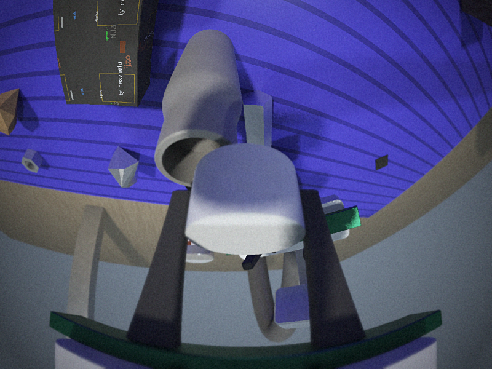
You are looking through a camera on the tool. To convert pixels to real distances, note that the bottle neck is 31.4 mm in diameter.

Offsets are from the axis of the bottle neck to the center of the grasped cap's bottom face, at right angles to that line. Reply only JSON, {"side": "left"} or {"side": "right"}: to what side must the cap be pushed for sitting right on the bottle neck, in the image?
{"side": "left"}
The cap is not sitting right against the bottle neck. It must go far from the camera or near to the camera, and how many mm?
Near to the camera, by 3.6 mm.
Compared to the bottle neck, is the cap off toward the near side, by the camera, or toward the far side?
Toward the far side, 3.6 mm.
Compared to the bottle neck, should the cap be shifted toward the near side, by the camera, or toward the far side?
Toward the near side, 3.6 mm.
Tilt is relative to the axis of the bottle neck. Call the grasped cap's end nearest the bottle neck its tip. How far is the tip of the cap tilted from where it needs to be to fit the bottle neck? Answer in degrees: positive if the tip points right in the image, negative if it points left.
+5°
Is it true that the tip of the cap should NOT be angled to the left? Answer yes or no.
no
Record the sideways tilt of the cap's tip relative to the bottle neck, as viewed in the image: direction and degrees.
Right, 5°
